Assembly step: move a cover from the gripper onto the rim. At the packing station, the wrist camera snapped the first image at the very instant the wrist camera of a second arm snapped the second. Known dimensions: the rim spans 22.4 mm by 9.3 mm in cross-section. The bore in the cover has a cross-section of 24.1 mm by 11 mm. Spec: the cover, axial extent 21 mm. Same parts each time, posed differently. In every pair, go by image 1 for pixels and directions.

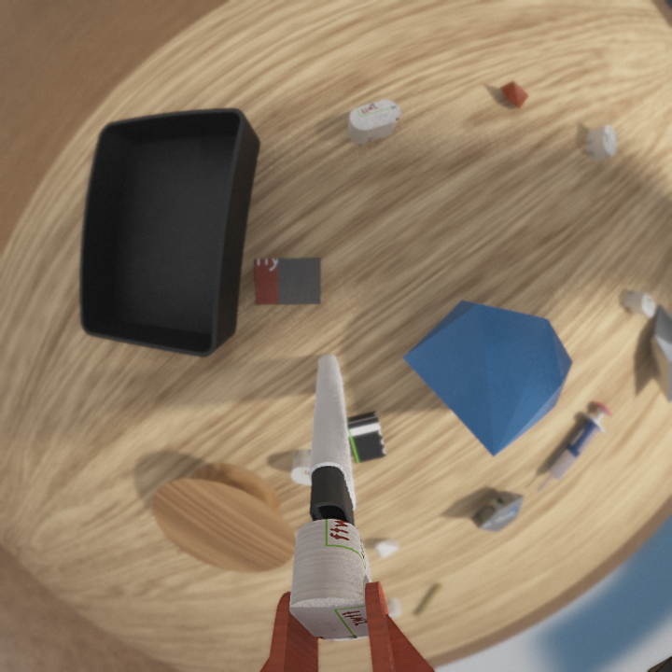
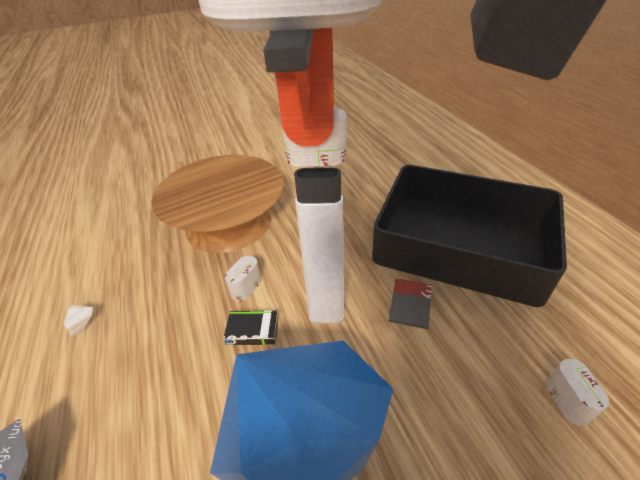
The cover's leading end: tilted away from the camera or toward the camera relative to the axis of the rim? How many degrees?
0 deg
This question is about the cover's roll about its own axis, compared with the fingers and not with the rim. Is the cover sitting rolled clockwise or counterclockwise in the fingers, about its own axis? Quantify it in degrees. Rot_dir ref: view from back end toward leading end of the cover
0 deg
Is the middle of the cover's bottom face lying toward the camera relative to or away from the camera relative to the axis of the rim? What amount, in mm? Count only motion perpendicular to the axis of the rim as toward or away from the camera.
0.0 mm

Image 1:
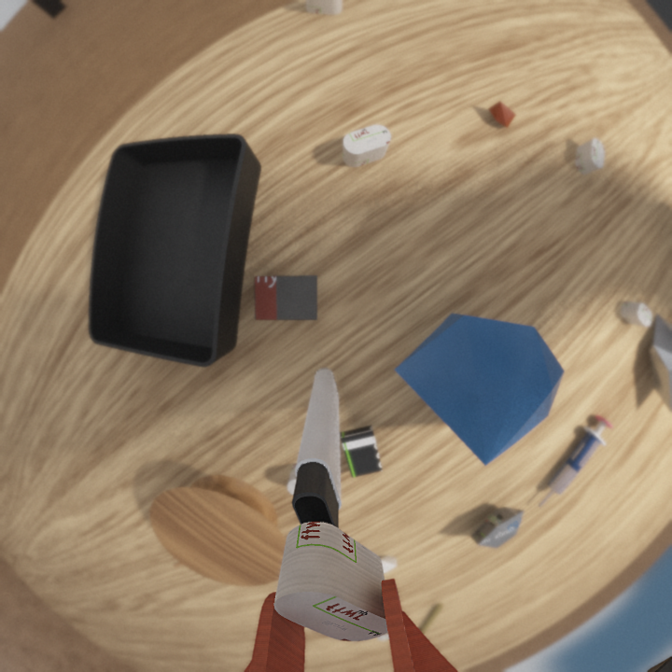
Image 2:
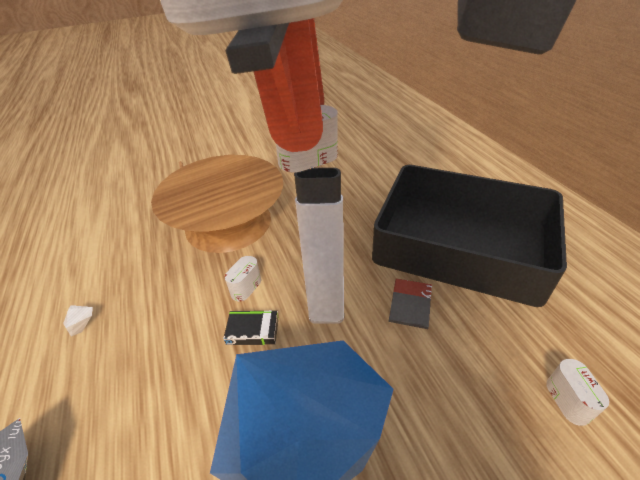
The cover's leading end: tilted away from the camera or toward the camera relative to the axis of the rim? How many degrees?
away, 1 deg
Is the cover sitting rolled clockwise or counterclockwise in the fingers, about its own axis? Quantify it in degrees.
counterclockwise, 29 deg
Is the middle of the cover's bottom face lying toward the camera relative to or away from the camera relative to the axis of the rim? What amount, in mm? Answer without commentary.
away, 1.9 mm

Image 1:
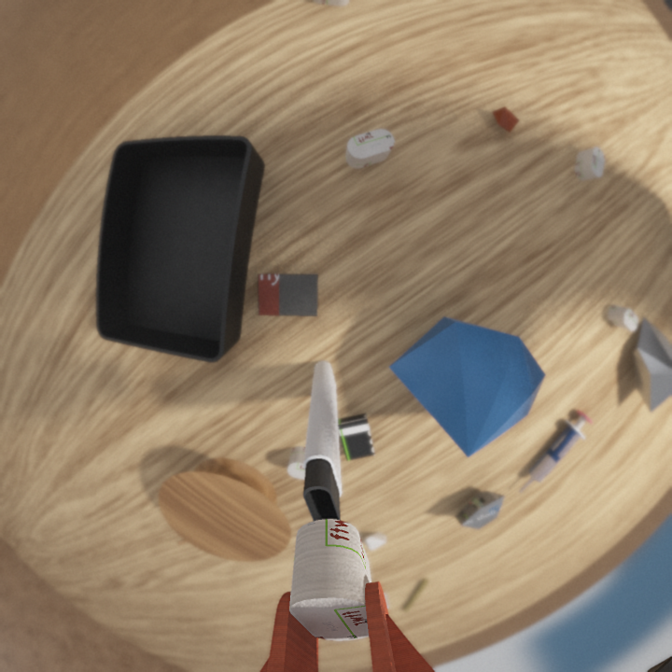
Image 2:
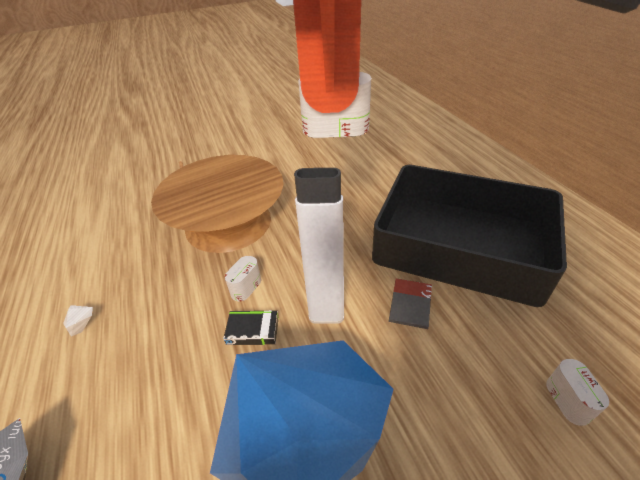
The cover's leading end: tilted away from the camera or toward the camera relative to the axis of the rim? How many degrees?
0 deg
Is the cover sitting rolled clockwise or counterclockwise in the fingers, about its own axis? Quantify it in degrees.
0 deg
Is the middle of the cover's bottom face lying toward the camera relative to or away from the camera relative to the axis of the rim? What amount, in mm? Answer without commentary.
toward, 10.3 mm

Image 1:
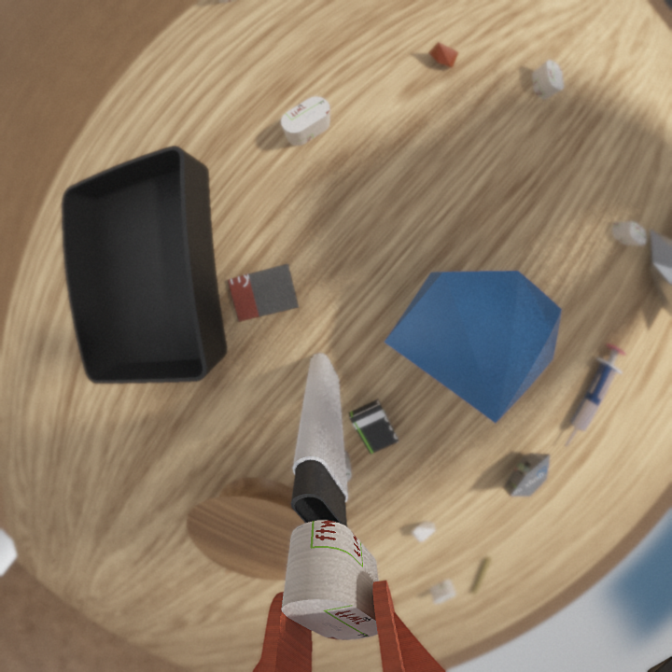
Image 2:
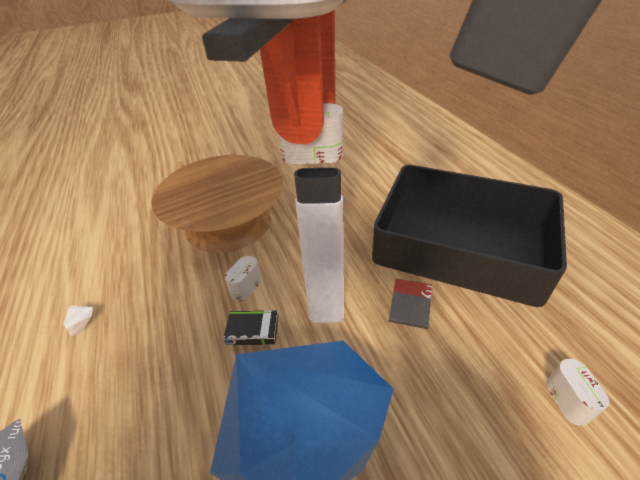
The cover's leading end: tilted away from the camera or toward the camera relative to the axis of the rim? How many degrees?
0 deg
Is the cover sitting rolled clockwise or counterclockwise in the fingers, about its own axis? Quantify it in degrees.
counterclockwise, 14 deg
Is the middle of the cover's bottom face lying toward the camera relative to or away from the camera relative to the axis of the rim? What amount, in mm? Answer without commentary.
toward, 0.3 mm

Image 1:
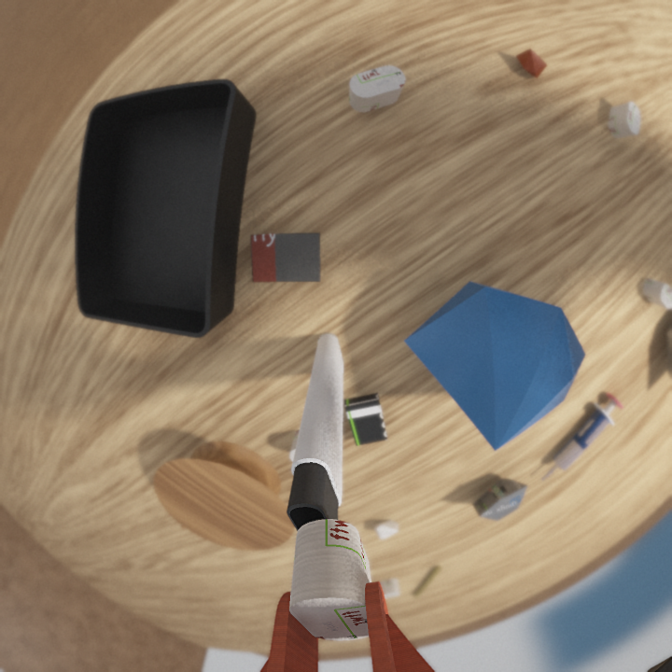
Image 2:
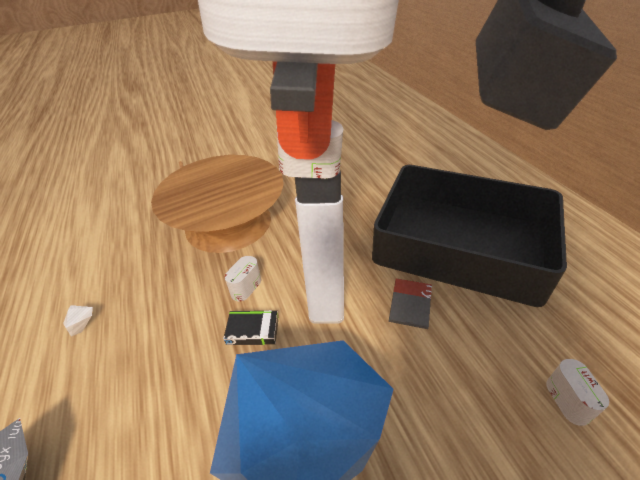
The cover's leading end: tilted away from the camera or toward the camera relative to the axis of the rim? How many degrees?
away, 6 deg
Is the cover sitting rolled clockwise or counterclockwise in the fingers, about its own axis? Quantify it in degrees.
0 deg
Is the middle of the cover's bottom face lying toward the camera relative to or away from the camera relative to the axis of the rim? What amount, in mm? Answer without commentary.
away, 1.5 mm
